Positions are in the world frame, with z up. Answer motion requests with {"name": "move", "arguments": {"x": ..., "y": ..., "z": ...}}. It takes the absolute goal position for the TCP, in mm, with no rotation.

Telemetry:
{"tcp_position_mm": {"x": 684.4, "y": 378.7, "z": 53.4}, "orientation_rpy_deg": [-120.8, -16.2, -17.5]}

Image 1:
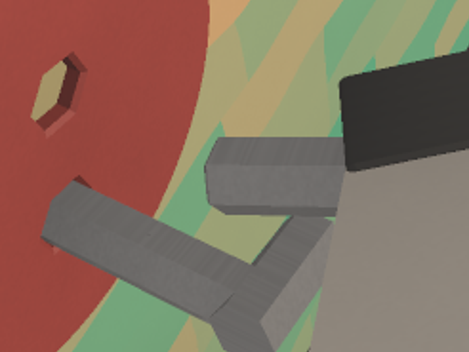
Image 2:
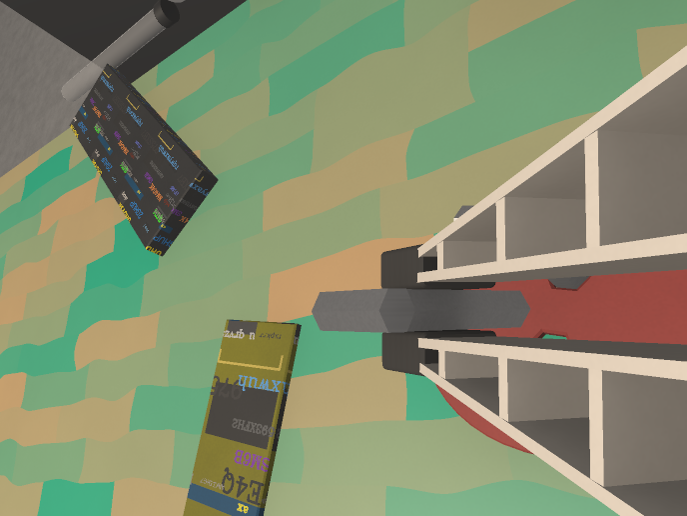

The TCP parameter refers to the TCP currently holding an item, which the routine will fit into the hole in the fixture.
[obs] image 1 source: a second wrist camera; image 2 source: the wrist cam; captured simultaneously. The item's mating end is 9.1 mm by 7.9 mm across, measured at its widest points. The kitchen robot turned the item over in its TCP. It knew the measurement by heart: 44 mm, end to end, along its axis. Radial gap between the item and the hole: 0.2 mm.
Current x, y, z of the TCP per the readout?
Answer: {"x": 684.4, "y": 378.7, "z": 53.4}

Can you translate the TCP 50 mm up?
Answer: {"name": "move", "arguments": {"x": 684.4, "y": 378.7, "z": 103.4}}
